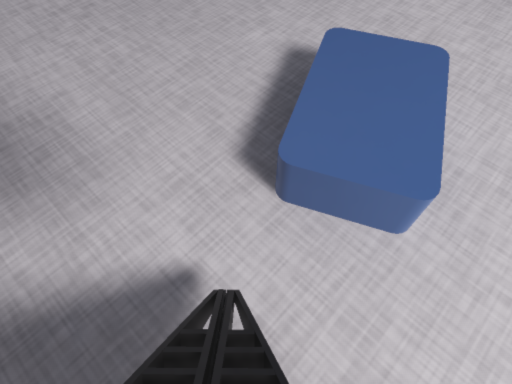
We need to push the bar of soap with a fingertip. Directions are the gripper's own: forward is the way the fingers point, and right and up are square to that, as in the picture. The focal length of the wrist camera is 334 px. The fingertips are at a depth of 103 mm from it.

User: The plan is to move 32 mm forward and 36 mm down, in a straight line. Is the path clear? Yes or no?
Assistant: No

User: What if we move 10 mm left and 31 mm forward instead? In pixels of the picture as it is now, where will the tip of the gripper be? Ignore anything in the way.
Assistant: (207, 250)
